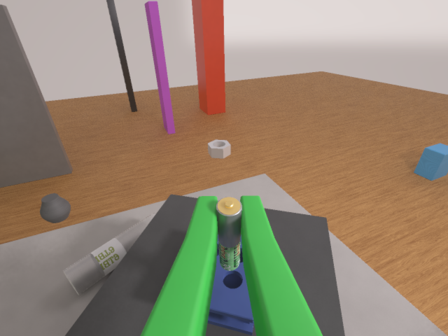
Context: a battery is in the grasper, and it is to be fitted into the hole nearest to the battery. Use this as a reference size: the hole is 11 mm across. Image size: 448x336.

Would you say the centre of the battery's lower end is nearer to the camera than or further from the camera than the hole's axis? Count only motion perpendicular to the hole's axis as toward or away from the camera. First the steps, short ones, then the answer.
Lower end at [229, 261], hole at [232, 279]
Gap along the axis ≈ 11.7 mm
Pushed straight in, it lands at [229, 275]
Its miss has a component of 3.9 px further from the camera
Scale that way ≈ 1.66 px/mm
Offset = 3.9 / 1.66 = 2.3 mm
=> further

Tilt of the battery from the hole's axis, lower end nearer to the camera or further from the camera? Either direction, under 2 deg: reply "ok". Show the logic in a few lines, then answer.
If it were straight, the battery would be seen about 38° from end-on
It's seen about 29° from end-on
Its upper end leans 38 - 29 = 9° nearer to the camera, so its lower end points further from the camera
=> further

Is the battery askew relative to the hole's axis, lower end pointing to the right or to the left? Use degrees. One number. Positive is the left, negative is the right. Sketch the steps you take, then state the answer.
Lower end at [229, 261]
30 mm back along its center line: [229, 226]
If it were straight, that would be at [229, 219]
The difference has a component of 0.2 px to the right
At about 2.2 px/mm, that's 0.2 / 2.2 = 0.1 mm
Its upper end leans asin(0.1 / 30) = 0° that way
=> 0

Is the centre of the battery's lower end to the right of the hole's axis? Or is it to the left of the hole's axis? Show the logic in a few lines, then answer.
Lower end at [229, 261], hole at [232, 279]
Gap along the axis ≈ 11.7 mm
Pushed straight in, it lands at [229, 275]
Its miss has a component of 2.8 px to the left
Scale that way ≈ 1.82 px/mm
Offset = 2.8 / 1.82 = 1.5 mm
=> left

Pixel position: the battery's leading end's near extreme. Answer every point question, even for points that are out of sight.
[229, 270]

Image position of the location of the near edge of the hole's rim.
[232, 288]

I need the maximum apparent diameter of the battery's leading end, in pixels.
19

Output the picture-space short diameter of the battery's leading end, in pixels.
18

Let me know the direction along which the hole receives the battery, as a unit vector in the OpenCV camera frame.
[0.02, 0.86, 0.51]

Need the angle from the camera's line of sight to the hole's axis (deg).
34

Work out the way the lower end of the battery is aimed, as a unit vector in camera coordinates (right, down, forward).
[0.02, 0.77, 0.63]

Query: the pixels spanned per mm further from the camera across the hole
1.7

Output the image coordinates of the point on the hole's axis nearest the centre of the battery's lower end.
[232, 265]

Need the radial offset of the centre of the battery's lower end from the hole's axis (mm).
2.8
